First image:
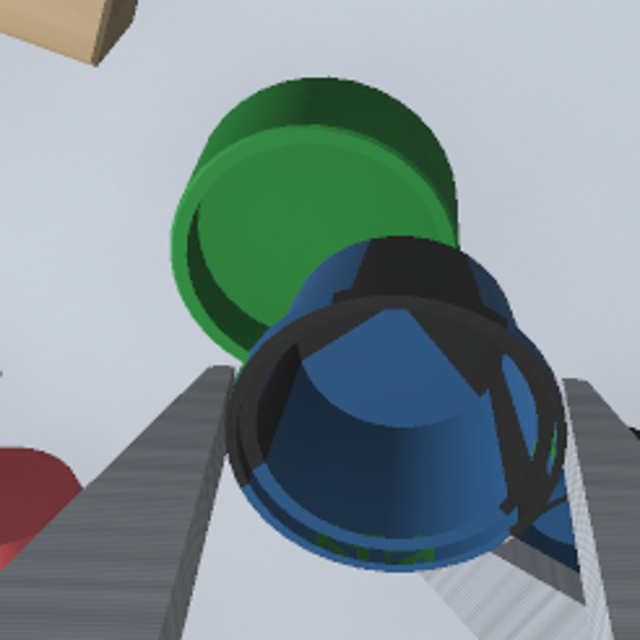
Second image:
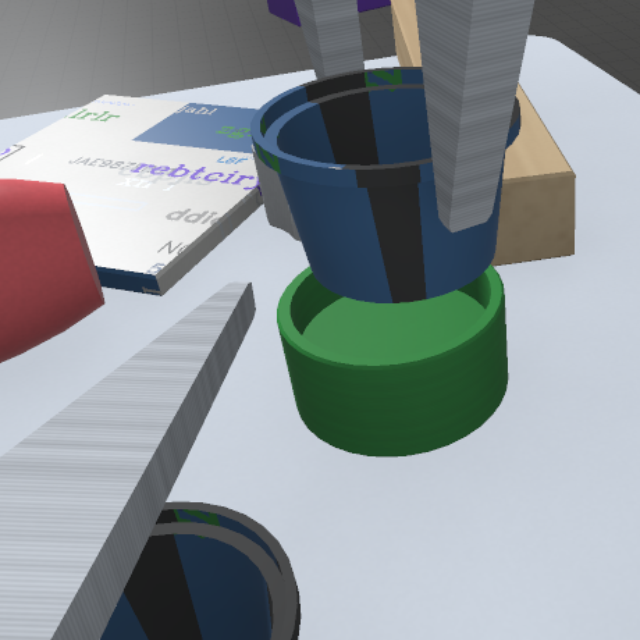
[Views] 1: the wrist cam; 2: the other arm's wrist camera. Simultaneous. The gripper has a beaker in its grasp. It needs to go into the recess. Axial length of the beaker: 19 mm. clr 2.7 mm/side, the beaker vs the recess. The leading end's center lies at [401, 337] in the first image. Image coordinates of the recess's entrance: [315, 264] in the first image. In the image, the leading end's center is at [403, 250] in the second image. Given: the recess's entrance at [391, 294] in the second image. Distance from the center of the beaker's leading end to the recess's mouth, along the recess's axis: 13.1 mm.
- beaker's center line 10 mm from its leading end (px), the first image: [398, 391]
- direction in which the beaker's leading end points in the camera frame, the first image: [0.02, -0.53, 0.85]
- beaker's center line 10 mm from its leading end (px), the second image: [395, 179]
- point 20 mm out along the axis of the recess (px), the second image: [375, 170]
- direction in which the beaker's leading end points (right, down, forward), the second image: [0.02, 0.84, 0.55]
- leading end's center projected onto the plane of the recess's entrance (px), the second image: [413, 333]
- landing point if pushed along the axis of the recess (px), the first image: [403, 277]
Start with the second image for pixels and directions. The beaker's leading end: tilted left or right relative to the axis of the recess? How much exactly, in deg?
0°
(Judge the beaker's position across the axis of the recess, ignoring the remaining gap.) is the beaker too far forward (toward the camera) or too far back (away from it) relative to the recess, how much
too far forward, 9.8 mm
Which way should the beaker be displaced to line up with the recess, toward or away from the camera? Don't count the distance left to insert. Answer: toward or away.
away
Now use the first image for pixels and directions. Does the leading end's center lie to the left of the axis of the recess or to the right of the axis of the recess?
right
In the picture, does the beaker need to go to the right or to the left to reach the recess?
It needs to go to the left.
